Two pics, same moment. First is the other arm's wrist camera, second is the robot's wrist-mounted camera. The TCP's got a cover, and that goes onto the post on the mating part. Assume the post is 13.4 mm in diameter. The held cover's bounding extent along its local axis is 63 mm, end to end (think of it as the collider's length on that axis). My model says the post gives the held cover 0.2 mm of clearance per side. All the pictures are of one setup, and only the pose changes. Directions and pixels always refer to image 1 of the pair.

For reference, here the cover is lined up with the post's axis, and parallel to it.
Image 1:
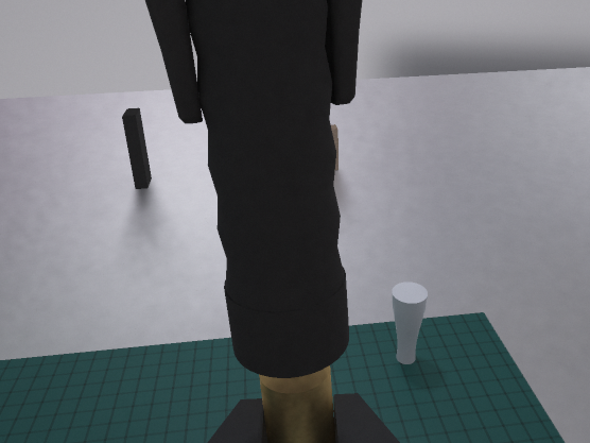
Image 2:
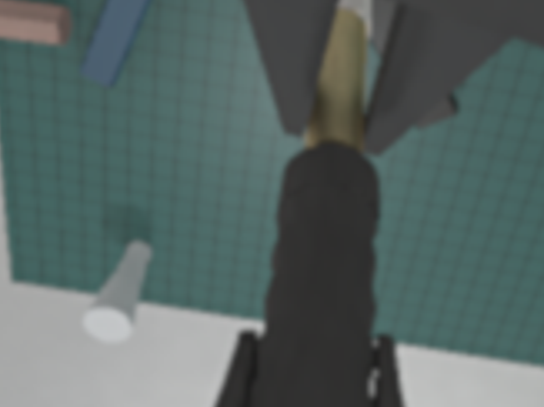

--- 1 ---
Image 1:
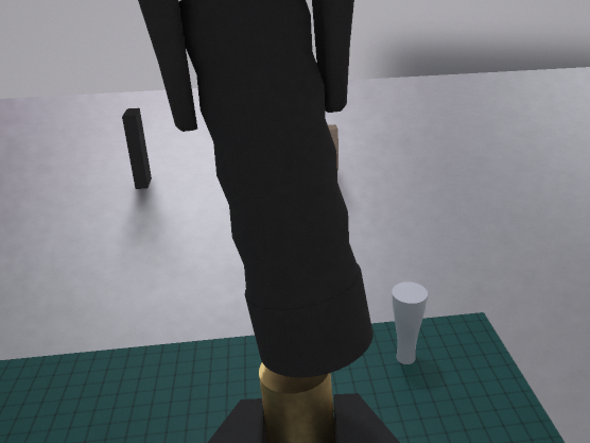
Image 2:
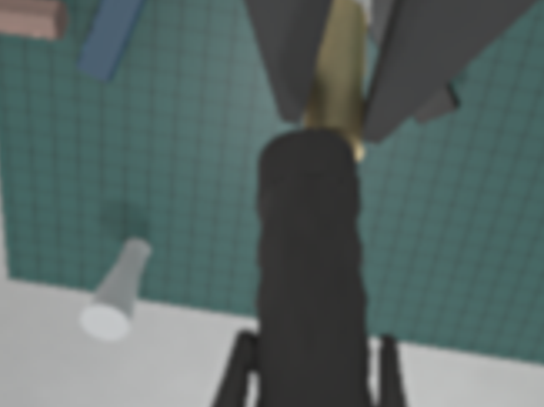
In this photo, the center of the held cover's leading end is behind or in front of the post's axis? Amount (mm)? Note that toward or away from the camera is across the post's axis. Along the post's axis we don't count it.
Behind, 0.6 mm

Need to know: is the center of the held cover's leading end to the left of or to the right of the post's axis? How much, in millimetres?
Right, 4.5 mm

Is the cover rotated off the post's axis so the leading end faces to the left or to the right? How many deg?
Right, 6.6°

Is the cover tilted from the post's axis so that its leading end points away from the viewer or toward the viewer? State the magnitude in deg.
Toward, 6.2°
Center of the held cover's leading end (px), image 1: [316, 343]
